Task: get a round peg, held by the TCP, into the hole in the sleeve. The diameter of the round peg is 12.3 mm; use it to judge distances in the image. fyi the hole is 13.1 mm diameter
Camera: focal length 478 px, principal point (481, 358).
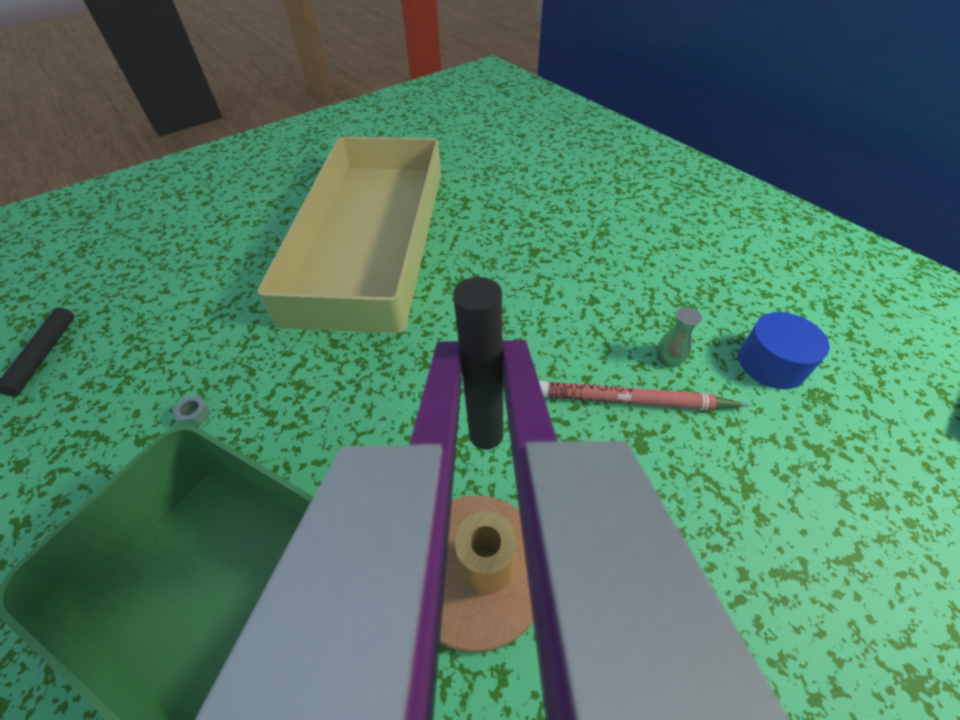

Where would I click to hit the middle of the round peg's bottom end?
(486, 434)
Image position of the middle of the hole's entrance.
(485, 541)
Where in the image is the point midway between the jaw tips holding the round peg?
(481, 360)
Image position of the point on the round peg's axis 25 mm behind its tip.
(483, 392)
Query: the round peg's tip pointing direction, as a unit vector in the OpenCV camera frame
[0.04, 0.65, 0.76]
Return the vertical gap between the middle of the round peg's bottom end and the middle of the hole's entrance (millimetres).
56
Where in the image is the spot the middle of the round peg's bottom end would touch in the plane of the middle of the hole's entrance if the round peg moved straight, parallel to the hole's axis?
(487, 498)
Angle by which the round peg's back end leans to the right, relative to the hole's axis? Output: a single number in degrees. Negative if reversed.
-1.5
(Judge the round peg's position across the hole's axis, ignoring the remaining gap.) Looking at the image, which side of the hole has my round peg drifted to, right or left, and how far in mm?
Right, 1 mm
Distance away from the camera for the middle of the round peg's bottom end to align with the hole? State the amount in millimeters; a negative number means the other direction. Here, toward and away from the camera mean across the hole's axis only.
-19
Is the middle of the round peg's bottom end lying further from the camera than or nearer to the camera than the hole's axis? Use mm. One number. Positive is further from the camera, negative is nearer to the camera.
19
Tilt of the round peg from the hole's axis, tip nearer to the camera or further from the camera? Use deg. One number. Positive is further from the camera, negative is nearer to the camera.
-1.4
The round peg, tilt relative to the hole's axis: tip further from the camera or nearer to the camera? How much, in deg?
1.4° nearer
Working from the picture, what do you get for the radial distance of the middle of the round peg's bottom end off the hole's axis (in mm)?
19
